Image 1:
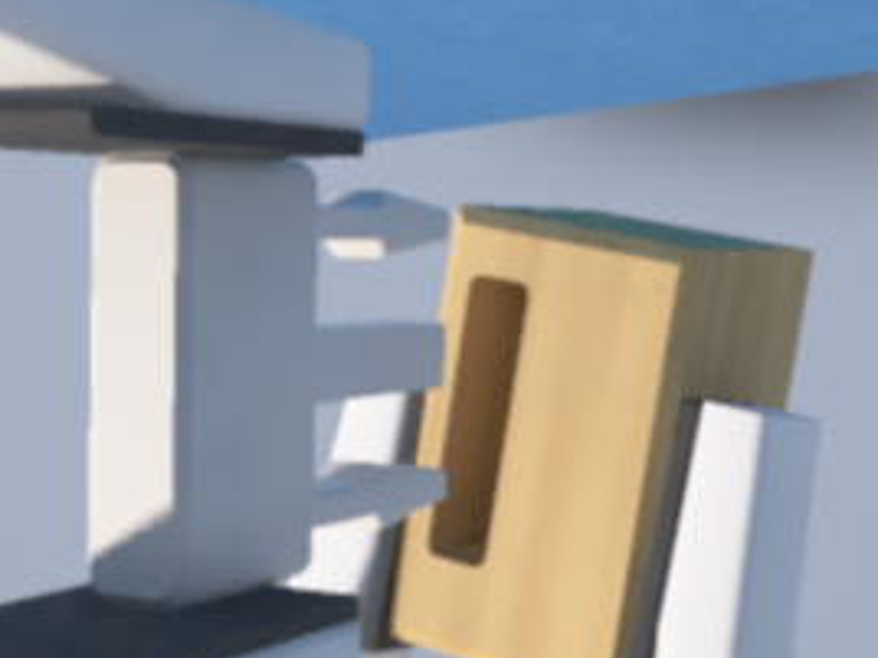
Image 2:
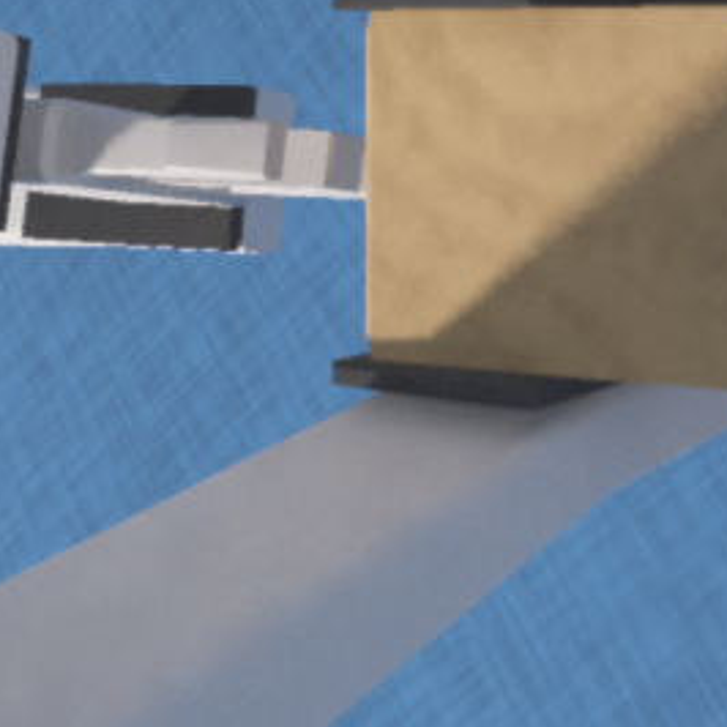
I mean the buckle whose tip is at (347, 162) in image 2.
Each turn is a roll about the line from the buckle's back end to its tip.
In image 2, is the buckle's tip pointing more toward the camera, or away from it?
toward
